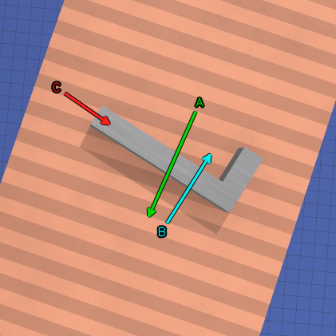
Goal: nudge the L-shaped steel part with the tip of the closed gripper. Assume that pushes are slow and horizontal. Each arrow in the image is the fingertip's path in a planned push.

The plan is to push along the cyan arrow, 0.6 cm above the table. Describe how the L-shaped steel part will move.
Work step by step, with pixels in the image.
The push goes from (167, 222) to (209, 155).
In the image, it goes mostly up.
The center of mass is at (179, 161).
The push's line passes right of the center of mass.
Pushing up, right of the center of mass, turns it counterclockwise.
Answer: It slides, and turns counterclockwise by about 30° (seen from above).
